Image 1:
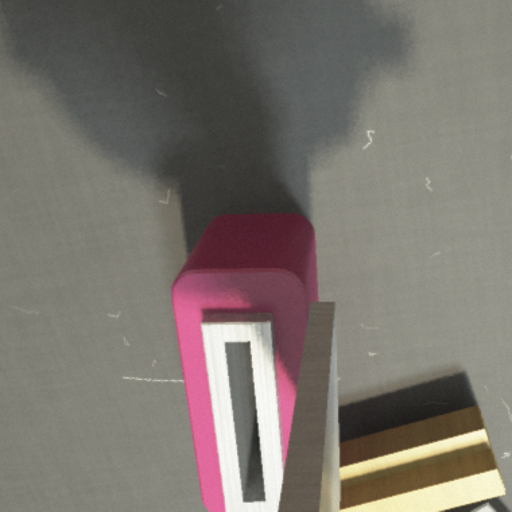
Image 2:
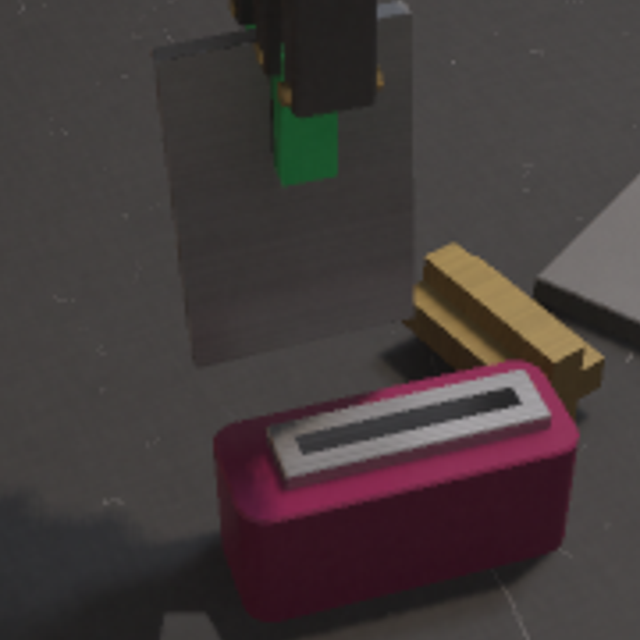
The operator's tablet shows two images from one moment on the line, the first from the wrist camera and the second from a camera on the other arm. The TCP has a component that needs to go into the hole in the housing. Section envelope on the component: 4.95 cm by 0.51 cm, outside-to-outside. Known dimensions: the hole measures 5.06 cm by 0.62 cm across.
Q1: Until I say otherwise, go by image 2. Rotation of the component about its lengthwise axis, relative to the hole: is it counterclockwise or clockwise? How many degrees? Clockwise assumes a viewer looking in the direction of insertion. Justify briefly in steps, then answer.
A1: Across its tip, its midline runs from [193, 362] to [410, 311]
Matched to the hole, that would run from [193, 362] to [410, 311]
So it's rolled about 0°
Final answer: 0°
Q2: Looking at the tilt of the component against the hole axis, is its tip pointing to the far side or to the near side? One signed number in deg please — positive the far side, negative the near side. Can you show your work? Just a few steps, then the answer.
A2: If it were straight, the component would be seen about 49° from end-on
It's seen about 49° from end-on
Its rear end leans 49 - 49 = 0°
Final answer: 0
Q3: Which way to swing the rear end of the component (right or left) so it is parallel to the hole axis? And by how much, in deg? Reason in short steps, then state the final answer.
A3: Tip at [303, 336]
30 mm back along its center line: [296, 227]
If it were straight, that would be at [299, 226]
The difference has a component of 3.8 px left
At about 4.85 px/mm, that's 3.8 / 4.85 = 0.8 mm
Its rear end leans asin(0.8 / 30) = 2° that way, so its tip points right
Final answer: Right, 2°
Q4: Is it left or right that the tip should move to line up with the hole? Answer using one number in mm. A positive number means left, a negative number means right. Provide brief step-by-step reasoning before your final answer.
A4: Tip at [303, 336], hole at [409, 420]
Gap along the axis ≈ 11.3 mm
Pushed straight in, it lands at [304, 374]
Its miss has a component of 105.2 px left
Scale that way ≈ 4.54 px/mm
Offset = 105.2 / 4.54 = 23.2 mm
Final answer: -23.2
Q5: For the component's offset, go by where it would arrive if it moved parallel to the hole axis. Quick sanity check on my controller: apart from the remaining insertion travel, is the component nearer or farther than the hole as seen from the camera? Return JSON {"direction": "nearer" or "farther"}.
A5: {"direction": "farther"}
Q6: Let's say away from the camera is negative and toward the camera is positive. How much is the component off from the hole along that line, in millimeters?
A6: -14.7 mm
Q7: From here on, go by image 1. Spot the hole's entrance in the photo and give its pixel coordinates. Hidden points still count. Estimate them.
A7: [246, 426]
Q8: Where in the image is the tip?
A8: [326, 400]
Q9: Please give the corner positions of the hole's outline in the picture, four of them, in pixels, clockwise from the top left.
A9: [224, 341], [250, 341], [266, 502], [242, 502]
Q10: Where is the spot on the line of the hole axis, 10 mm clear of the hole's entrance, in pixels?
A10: [238, 458]
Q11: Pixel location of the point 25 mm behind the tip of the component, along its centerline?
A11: [318, 495]
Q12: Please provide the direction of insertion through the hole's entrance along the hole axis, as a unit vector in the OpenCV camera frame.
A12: [-0.01, -0.35, 0.94]
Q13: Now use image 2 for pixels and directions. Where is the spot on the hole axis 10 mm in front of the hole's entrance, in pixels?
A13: [410, 386]
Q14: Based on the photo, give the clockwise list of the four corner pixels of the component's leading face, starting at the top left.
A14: [191, 354], [406, 304], [414, 318], [196, 369]
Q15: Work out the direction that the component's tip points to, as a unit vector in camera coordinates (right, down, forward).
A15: [0.06, 0.68, 0.73]
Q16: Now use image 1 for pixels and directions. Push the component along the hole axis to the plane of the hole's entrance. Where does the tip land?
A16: [328, 367]
